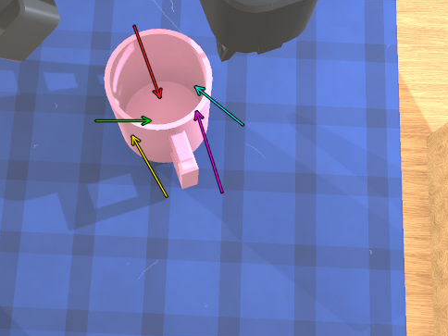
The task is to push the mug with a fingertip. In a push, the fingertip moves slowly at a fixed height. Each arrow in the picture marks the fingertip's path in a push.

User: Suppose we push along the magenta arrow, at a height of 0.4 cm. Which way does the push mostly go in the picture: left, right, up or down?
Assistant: up

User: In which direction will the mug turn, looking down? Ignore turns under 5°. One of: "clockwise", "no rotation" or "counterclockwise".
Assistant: counterclockwise
